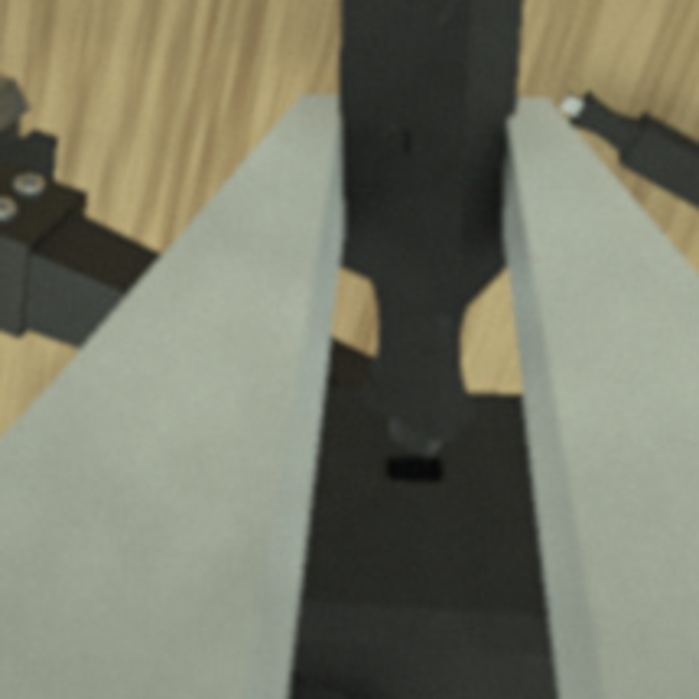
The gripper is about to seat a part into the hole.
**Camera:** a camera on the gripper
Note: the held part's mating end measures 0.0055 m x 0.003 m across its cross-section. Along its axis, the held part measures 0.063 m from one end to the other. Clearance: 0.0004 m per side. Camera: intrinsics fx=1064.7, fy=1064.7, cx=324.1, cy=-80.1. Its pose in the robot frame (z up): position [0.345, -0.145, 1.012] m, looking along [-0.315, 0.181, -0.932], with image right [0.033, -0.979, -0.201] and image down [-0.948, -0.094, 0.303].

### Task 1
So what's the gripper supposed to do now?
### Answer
Twist the part 32° anticlockwise, as seen from its tail end. Move the part 2.4 mm away from the viewer. Then slide it straight in.
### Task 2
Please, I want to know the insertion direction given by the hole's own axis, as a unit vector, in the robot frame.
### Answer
[-1.00, -0.06, 0.02]
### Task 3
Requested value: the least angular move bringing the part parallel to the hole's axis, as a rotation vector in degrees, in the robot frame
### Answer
[0, 0, 2]
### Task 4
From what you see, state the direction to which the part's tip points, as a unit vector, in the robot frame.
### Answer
[-1.00, -0.03, 0.02]
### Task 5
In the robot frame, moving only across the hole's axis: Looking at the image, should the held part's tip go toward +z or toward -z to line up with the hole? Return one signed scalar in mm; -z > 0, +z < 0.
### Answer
2.4
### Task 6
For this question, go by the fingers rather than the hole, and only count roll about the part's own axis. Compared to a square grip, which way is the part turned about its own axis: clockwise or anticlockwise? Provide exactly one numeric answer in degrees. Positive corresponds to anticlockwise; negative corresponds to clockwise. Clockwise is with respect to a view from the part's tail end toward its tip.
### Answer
-32
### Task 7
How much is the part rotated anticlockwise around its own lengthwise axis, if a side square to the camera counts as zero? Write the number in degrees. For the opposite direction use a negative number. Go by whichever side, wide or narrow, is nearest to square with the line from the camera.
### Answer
-31
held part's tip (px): (415, 440)
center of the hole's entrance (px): (414, 467)
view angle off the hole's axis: 46°
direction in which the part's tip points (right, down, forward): [-0.01, 0.96, 0.29]
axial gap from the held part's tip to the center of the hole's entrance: 6.2 mm
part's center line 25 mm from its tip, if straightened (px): (415, 246)
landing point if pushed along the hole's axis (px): (415, 484)
